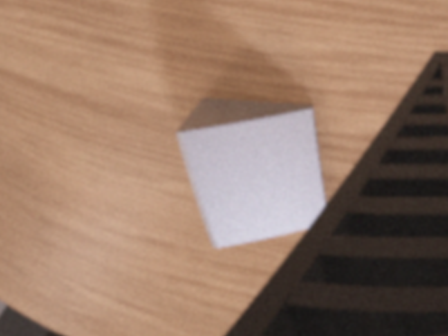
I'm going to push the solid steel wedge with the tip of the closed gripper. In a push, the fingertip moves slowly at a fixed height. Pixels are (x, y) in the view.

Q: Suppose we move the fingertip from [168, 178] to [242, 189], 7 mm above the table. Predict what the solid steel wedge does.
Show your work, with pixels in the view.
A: In the view, it goes mostly right.
The center of mass is at [247, 174].
The push's line passes below the center of mass.
Pushing right, below the center of mass, turns it counterclockwise.
Answer: It slides, and turns counterclockwise by about 15° (seen from above).
